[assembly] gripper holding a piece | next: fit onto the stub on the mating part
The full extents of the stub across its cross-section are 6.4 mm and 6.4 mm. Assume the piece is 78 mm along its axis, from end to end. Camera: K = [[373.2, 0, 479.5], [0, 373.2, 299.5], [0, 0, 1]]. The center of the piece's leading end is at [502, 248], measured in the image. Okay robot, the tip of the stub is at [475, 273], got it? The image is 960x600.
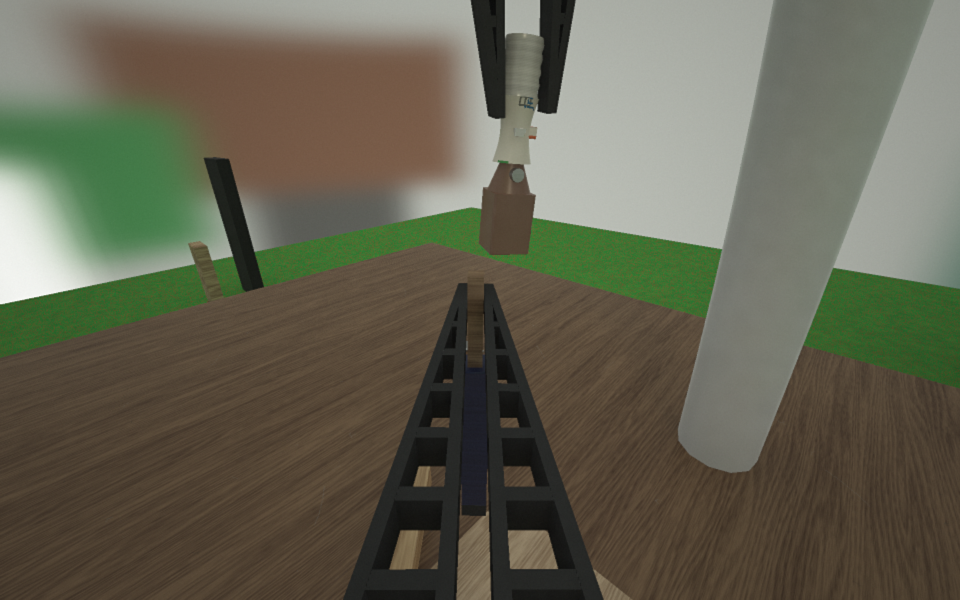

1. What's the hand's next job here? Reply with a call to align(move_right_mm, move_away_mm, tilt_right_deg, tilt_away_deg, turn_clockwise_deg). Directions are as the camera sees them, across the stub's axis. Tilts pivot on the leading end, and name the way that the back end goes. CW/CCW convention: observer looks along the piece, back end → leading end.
align(-10.7, -24.0, -4, -5, 17)
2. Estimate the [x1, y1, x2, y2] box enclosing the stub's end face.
[467, 270, 484, 277]
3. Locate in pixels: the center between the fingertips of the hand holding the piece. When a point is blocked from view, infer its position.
[522, 114]
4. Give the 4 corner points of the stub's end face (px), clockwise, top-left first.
[468, 270], [484, 270], [484, 277], [467, 277]
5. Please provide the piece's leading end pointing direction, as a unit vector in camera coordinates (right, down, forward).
[-0.08, 0.91, 0.41]
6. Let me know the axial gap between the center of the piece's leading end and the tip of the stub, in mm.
1.3 mm
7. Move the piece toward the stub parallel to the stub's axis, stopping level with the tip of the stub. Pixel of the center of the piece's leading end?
[502, 251]
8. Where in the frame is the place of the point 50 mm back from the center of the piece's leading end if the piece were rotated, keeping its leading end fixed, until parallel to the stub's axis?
[508, 123]
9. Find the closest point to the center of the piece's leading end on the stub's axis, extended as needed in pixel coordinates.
[475, 270]
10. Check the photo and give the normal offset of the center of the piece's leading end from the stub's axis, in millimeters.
26.3 mm
